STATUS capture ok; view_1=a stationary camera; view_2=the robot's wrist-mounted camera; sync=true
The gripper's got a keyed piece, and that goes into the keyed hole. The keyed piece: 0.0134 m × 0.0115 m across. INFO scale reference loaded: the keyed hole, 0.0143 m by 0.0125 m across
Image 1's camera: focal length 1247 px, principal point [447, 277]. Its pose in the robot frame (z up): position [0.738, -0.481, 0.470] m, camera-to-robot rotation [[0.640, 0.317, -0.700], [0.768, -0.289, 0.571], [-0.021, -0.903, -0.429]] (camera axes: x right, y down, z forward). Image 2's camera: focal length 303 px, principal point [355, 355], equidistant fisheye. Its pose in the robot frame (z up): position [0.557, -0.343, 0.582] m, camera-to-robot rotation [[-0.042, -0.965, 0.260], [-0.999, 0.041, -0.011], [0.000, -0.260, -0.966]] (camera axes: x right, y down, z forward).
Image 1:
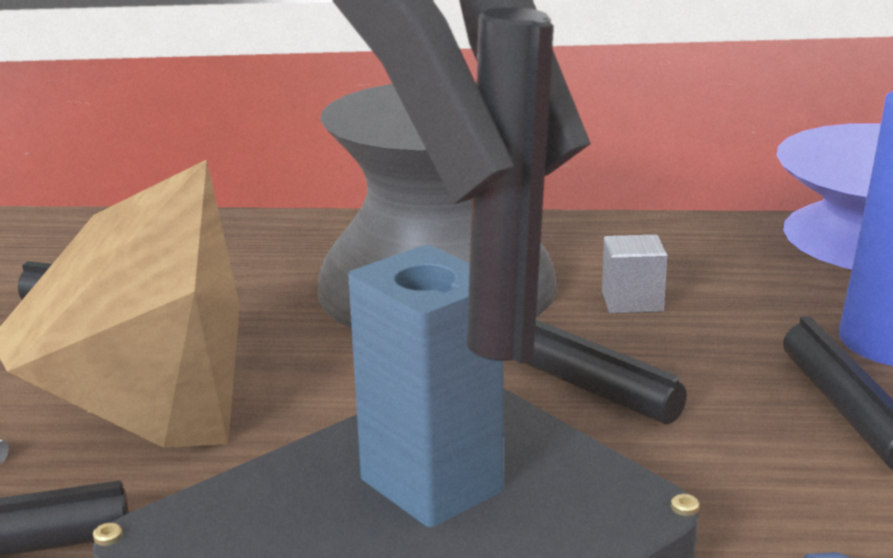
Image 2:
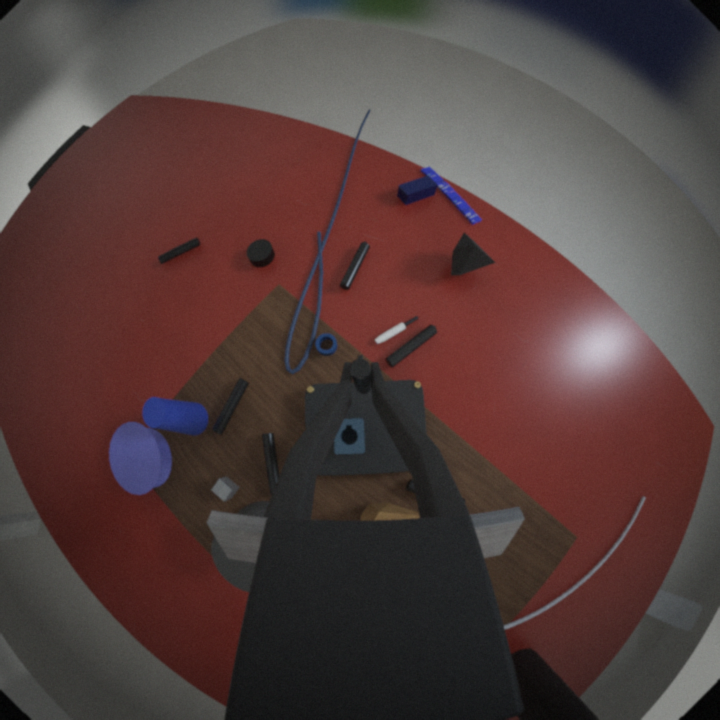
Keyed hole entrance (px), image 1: [425, 277]
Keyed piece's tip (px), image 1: [498, 347]
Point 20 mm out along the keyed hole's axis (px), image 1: [422, 185]
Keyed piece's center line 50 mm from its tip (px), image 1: [512, 70]
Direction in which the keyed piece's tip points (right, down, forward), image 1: [-0.03, 0.92, 0.40]
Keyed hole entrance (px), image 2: [349, 436]
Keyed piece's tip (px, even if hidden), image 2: [363, 386]
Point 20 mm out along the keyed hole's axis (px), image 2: [348, 436]
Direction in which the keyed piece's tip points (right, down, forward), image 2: [0.06, 0.26, 0.96]
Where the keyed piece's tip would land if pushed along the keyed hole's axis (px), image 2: [363, 386]
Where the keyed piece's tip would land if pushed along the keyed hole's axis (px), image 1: [498, 360]
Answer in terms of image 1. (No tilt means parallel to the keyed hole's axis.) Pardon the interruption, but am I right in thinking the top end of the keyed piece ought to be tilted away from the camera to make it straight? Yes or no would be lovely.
No
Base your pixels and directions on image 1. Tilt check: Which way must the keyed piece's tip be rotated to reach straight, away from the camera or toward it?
The tip must be rotated 2° away from the camera.
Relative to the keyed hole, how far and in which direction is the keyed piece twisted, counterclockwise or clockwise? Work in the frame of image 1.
It's twisted 2° clockwise.
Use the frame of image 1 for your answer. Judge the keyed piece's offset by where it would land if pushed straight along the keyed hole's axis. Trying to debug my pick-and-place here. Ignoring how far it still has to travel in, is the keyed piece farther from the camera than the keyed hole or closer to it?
Closer
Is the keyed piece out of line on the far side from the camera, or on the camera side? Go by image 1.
On the camera side, 35.3 mm.
